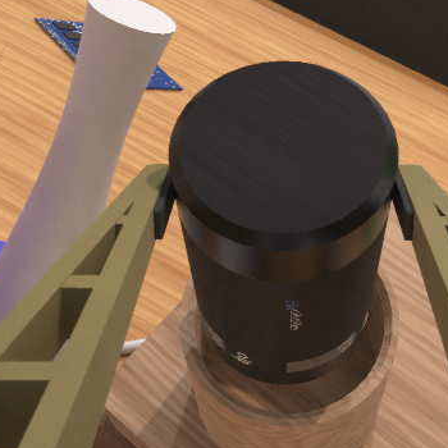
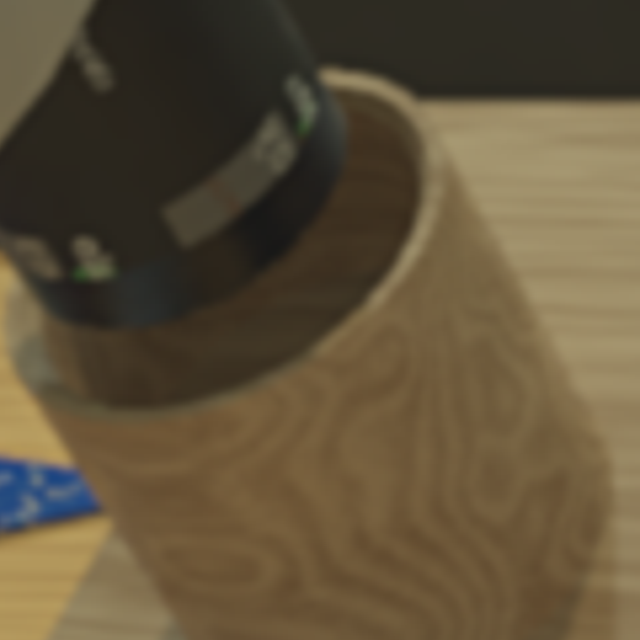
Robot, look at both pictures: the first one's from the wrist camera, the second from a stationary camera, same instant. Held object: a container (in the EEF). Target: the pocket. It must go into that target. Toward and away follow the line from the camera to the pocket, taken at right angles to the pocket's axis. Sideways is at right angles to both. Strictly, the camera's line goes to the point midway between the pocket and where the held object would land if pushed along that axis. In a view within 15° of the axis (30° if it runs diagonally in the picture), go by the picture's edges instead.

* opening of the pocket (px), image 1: (289, 315)
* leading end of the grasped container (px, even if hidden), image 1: (284, 305)
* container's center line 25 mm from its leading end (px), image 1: (284, 255)
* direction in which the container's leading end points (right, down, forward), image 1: [0.02, 0.56, 0.82]
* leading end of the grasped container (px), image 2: (189, 209)
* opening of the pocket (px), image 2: (221, 242)
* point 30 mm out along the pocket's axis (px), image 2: (102, 43)
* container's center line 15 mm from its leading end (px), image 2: (129, 110)
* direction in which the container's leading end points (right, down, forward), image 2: [0.39, 0.74, 0.54]
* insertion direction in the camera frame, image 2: [0.39, 0.74, 0.54]
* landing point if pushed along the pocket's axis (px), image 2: (212, 246)
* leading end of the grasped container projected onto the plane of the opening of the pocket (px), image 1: (284, 315)
